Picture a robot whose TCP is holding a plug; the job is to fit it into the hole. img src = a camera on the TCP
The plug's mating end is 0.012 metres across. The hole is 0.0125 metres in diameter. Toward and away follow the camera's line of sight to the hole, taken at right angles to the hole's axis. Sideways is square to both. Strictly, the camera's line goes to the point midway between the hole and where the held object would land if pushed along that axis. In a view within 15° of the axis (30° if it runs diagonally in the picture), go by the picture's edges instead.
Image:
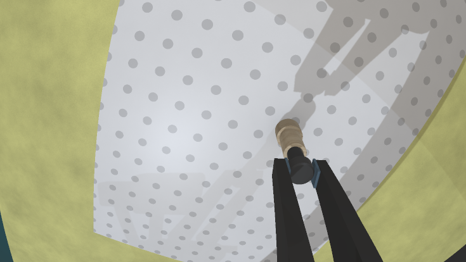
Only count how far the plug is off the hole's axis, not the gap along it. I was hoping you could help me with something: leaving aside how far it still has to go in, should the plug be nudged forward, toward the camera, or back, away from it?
back
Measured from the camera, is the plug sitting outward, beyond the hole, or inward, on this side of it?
Inward
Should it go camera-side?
No.
